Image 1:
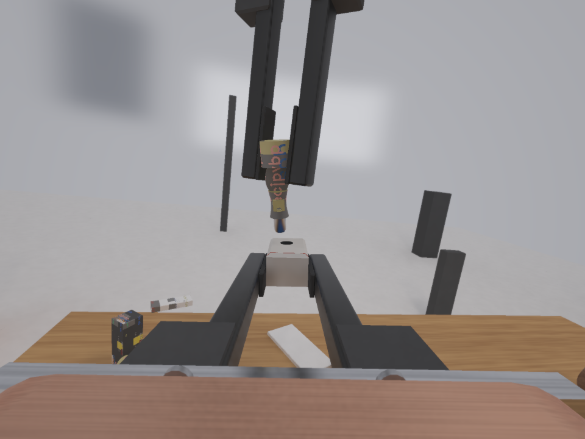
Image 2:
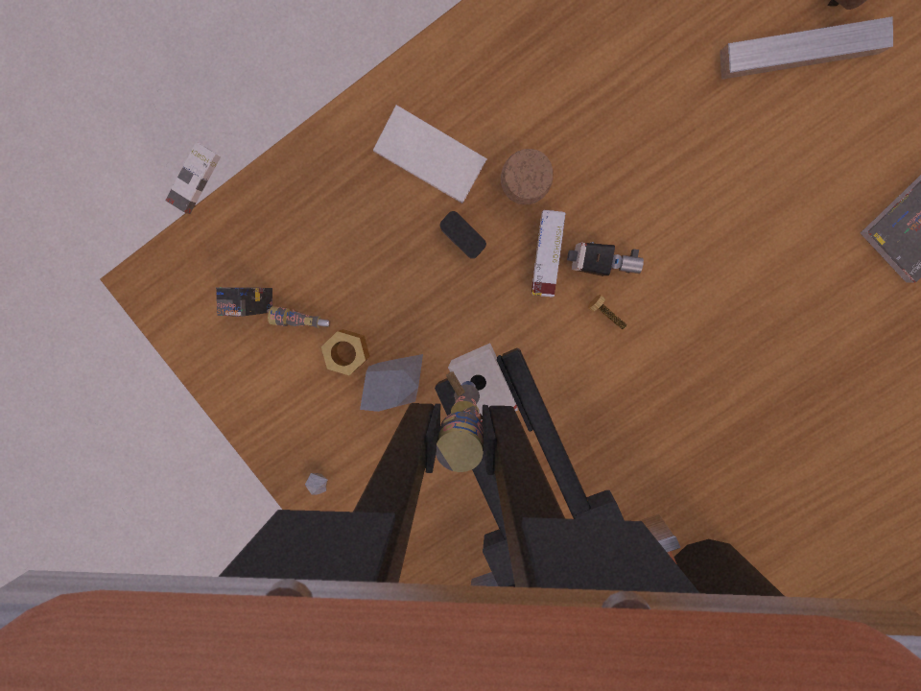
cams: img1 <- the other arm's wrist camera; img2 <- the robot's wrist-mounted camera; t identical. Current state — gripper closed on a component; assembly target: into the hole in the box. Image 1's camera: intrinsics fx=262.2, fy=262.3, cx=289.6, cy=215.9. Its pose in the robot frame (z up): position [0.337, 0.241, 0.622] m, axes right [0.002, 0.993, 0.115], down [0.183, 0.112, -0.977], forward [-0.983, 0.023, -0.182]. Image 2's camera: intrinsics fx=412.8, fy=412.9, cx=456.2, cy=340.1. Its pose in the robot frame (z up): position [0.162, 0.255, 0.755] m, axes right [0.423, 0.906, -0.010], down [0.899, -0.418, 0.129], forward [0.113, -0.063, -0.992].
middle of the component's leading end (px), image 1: (280, 231)
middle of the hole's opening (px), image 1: (286, 242)
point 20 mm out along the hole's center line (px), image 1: (287, 205)
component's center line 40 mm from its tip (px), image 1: (275, 154)
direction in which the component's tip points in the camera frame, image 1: [0.04, 0.94, 0.33]
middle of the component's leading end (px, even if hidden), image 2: (468, 386)
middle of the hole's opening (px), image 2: (478, 382)
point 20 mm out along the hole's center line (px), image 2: (476, 397)
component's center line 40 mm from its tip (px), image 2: (460, 440)
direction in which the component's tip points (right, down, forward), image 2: [0.09, -0.32, 0.94]
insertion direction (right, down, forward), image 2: [0.09, -0.17, 0.98]
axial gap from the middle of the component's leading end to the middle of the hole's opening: 6.0 mm
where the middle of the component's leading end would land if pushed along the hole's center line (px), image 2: (469, 382)
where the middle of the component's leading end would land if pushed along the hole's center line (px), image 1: (280, 241)
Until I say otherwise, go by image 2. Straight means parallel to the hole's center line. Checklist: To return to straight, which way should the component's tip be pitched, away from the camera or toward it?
The tip should be pitched 9° away from the camera.
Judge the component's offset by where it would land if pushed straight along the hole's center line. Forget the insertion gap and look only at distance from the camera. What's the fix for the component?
Move it toward the camera.
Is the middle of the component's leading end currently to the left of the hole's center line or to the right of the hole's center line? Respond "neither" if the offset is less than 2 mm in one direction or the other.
left
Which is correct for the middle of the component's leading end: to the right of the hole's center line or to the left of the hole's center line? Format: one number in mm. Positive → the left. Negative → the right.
3.8
